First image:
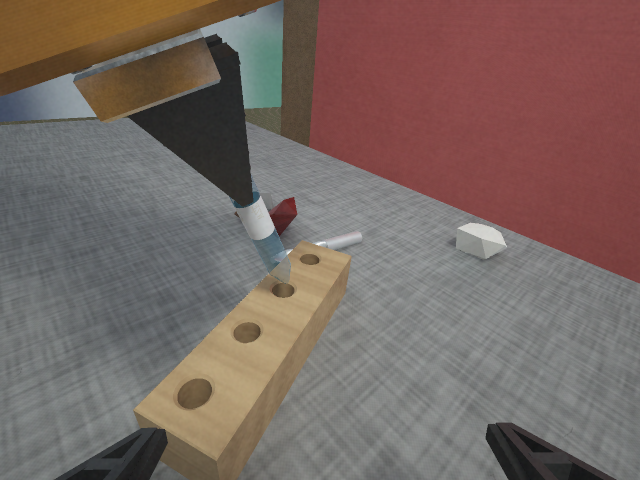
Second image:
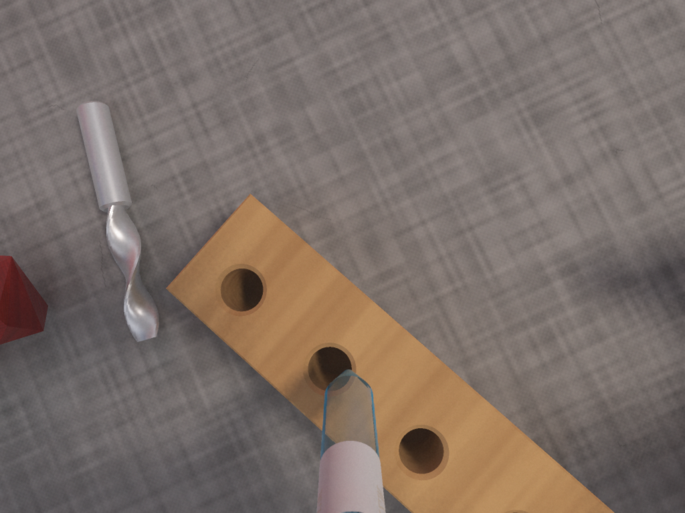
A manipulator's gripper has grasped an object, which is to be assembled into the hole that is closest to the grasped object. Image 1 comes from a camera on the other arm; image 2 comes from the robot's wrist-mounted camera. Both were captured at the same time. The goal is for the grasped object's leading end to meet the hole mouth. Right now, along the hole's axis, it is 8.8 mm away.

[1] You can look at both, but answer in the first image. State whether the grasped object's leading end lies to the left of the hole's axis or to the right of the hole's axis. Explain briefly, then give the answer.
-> Tip at (286, 281), hole at (283, 288)
Gap along the axis ≈ 8.8 mm
Pushed straight in, it lands at (285, 295)
Its miss has a component of 2.7 px right
Scale that way ≈ 1.96 px/mm
Offset = 2.7 / 1.96 = 1.4 mm
Final answer: Right
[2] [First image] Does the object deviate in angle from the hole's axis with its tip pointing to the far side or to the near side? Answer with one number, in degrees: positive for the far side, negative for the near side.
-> 7
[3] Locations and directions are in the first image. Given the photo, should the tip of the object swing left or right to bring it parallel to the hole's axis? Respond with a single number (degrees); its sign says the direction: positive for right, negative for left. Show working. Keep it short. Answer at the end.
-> Tip at (286, 281)
30 mm back along its center line: (264, 236)
If it were straight, that would be at (288, 228)
The difference has a component of 23.8 px left
At about 2.31 px/mm, that's 23.8 / 2.31 = 10.3 mm
Its rear end leans asin(10.3 / 30) = 20° that way, so its tip points right
Final answer: -20
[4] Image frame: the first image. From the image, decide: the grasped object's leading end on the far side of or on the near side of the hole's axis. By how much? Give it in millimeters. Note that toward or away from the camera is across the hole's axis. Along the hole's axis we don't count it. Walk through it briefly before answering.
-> Tip at (286, 281), hole at (283, 288)
Gap along the axis ≈ 8.8 mm
Pushed straight in, it lands at (285, 295)
Its miss has a component of 6.7 px to the near side
Scale that way ≈ 1.31 px/mm
Offset = 6.7 / 1.31 = 5.1 mm
Final answer: Near side, 5.1 mm
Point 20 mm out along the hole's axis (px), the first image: (284, 256)
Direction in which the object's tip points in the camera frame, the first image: [0.25, 0.74, 0.63]
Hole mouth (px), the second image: (329, 369)
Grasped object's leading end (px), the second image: (348, 374)
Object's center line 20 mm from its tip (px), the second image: (349, 423)
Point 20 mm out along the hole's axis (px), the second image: (323, 383)
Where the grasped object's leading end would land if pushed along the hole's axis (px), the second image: (349, 369)
